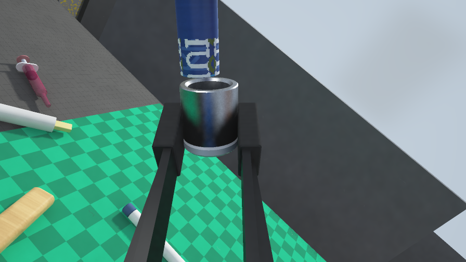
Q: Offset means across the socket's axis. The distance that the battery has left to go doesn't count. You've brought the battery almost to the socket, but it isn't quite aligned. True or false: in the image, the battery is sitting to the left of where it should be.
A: True
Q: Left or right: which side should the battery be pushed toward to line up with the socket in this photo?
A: right
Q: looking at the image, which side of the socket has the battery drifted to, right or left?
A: left
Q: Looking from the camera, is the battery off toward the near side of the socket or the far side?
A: Near side
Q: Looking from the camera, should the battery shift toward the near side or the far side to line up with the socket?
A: Far side
